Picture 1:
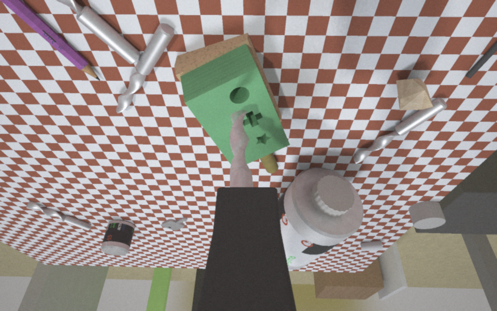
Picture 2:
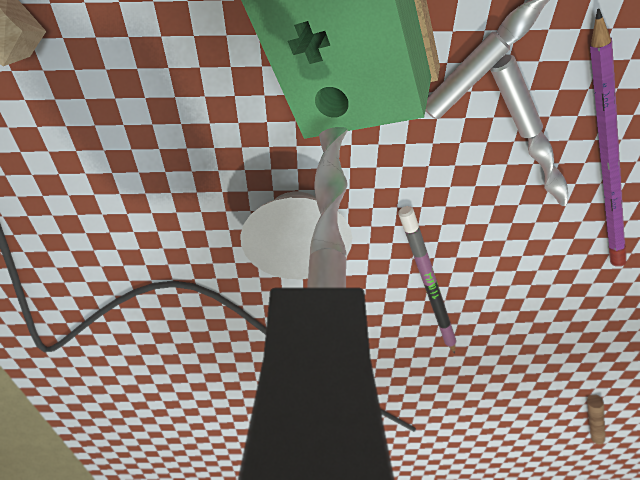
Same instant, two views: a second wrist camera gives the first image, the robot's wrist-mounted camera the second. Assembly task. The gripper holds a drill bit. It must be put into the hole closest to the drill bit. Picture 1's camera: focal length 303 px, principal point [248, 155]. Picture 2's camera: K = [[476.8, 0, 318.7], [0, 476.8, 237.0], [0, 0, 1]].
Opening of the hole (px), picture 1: [239, 95]
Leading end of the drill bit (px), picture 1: [238, 114]
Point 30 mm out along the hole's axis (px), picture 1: [253, 134]
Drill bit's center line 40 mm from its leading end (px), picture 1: [240, 171]
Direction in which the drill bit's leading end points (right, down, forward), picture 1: [-0.05, -0.67, 0.74]
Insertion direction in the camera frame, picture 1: [-0.24, -0.73, 0.64]
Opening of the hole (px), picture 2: [331, 102]
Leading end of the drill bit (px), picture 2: [333, 132]
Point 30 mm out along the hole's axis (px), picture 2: [306, 162]
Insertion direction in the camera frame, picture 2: [0.24, -0.73, 0.64]
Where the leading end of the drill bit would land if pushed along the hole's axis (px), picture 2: [343, 105]
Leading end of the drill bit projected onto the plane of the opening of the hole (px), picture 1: [232, 96]

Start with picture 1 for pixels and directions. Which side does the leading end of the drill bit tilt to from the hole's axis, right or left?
Right

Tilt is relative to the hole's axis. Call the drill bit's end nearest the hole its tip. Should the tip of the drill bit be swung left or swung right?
It should be swung left.

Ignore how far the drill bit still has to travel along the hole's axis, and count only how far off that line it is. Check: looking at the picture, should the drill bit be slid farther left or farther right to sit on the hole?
Farther right

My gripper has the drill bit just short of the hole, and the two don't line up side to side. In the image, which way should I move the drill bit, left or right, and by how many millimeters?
Right, 3.7 mm

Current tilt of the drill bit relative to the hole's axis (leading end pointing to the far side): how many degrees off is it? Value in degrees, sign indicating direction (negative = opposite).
9

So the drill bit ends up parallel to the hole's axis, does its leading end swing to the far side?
No

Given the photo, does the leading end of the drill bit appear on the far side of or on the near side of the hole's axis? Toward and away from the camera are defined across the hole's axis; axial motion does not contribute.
Near side

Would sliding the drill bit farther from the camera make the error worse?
No
